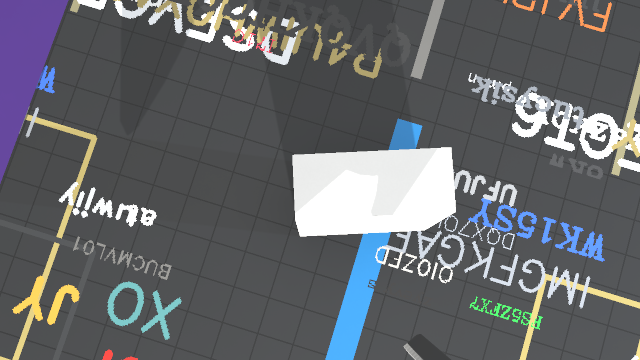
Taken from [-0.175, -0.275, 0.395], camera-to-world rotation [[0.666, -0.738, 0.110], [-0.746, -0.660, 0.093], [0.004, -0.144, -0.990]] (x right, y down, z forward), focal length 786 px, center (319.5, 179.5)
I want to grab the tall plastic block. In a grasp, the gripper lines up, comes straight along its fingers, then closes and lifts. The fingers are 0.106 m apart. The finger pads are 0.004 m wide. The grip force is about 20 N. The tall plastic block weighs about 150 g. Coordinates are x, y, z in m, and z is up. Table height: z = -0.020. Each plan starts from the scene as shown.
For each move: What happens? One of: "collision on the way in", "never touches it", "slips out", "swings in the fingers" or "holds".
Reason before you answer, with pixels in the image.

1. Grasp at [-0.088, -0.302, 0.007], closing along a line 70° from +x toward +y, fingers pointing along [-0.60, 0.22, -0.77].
Open fingertips: [421, 108] and [527, 294]
Their height above the table: 0.027 m
Way in: clear.
Between the pads: nothing. They close 0.016 m to the side of it.
Answer: never touches it

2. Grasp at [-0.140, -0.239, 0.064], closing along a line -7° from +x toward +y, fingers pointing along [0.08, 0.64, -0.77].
Open fingertips: [214, 257] and [402, 96]
Their height above the table: 0.084 m
Way in: clear.
The fingers overlap it by 0.017 m from their tips.
They meet a corner or a slope.
That's too steep for friction to hold.
Answer: slips out
